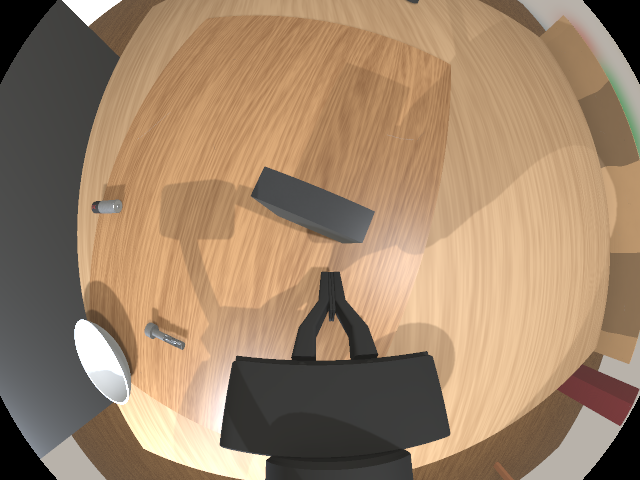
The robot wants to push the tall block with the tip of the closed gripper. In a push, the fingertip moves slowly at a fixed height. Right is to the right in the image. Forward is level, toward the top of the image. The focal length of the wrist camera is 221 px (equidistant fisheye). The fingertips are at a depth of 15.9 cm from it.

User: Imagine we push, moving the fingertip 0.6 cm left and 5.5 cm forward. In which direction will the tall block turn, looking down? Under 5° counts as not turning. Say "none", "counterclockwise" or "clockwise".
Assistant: counterclockwise
